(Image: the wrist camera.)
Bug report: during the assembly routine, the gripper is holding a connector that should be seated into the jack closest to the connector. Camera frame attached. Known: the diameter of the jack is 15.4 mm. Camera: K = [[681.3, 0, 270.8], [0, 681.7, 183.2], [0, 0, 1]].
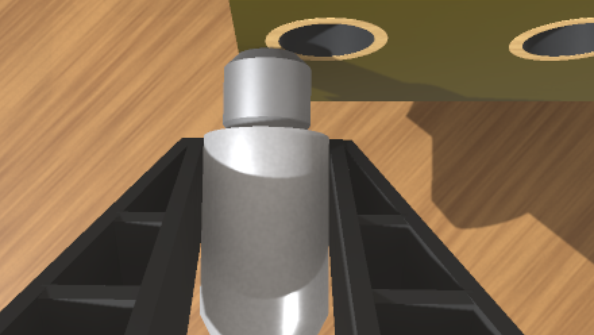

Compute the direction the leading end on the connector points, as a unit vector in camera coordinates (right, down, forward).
[0.01, -0.99, 0.11]
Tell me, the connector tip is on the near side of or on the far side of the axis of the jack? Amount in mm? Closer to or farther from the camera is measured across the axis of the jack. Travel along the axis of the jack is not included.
6.7 mm to the far side
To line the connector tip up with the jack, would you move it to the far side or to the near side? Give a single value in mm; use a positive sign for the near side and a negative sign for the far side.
6.7
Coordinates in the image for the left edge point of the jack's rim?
x=278, y=41
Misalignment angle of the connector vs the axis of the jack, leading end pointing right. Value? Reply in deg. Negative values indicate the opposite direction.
1
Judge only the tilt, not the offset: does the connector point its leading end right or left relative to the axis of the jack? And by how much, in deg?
1° right
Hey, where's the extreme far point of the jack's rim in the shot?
x=324, y=56
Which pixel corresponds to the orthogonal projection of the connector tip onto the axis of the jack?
x=326, y=43
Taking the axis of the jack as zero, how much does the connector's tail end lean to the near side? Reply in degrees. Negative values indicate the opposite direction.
-2
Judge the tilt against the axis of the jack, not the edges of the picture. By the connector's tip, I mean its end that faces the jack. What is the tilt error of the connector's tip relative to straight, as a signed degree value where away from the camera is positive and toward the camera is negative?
-2°
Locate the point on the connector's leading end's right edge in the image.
x=297, y=57
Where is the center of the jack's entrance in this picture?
x=326, y=41
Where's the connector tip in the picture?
x=267, y=57
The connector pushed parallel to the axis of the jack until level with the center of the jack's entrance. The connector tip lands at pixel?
x=267, y=55
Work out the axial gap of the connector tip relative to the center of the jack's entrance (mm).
0.3
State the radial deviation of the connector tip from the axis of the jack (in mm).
11.8
